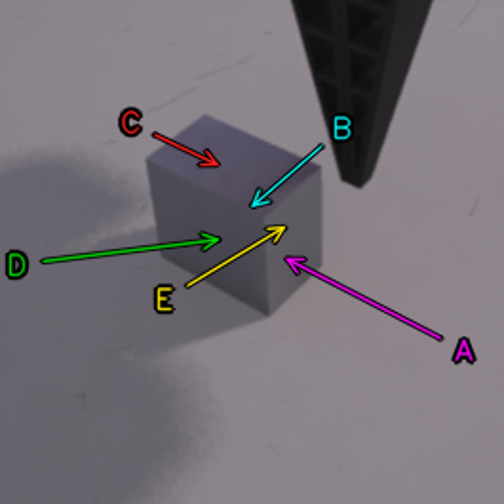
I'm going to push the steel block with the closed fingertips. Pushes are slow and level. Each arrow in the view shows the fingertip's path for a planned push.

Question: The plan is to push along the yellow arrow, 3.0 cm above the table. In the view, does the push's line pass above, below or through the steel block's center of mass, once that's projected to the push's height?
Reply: Below it

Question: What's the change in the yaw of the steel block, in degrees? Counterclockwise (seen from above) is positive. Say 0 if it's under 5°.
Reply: 21
